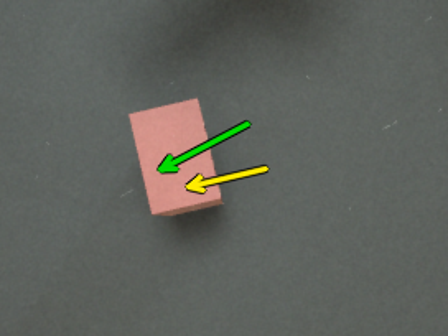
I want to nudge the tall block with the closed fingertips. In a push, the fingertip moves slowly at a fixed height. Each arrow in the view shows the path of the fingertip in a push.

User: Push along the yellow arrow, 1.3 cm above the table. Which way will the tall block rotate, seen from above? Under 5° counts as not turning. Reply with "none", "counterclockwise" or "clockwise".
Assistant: clockwise
